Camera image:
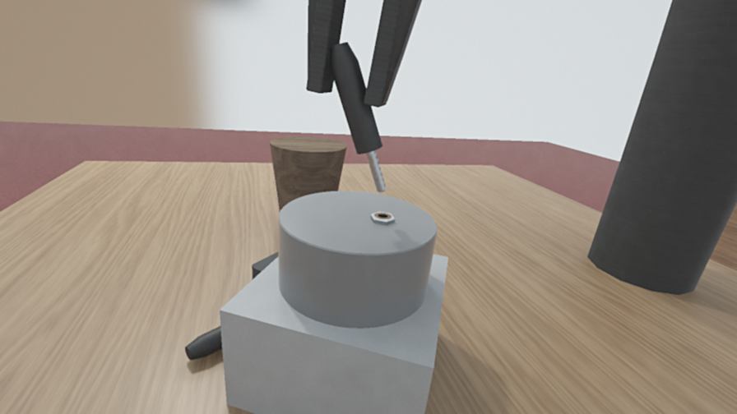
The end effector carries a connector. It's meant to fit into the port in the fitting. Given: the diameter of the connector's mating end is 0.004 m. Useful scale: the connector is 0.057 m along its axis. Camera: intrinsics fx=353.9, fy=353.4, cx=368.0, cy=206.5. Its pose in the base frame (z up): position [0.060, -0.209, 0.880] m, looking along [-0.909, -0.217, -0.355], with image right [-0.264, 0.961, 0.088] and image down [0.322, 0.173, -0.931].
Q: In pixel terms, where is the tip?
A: (382, 191)

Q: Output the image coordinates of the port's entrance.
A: (382, 215)

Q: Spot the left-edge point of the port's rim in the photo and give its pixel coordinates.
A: (377, 215)

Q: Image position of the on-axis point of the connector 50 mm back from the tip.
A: (344, 66)

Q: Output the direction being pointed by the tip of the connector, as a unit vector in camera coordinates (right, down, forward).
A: [0.29, 0.90, 0.33]

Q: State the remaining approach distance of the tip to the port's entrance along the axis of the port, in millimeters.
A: 11 mm

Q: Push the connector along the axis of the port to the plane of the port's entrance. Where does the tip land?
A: (379, 215)

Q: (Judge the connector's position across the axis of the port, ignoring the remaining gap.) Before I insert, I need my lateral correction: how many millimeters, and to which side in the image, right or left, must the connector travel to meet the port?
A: 1 mm, right

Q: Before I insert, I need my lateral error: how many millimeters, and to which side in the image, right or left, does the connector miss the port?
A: 1 mm, left

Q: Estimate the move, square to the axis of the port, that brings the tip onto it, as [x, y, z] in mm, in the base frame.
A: [-0.6, 1.4, 0.0]

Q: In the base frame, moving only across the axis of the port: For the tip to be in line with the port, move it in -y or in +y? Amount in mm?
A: +y, 1 mm

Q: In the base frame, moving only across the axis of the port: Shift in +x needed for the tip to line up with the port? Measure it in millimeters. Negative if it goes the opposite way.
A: -1

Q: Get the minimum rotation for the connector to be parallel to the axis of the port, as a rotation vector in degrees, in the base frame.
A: [-21, -5, 0]

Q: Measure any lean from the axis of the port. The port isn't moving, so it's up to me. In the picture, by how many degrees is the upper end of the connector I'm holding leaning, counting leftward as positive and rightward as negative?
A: 22°

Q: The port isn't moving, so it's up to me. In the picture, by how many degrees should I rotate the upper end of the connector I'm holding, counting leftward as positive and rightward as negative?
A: -22°
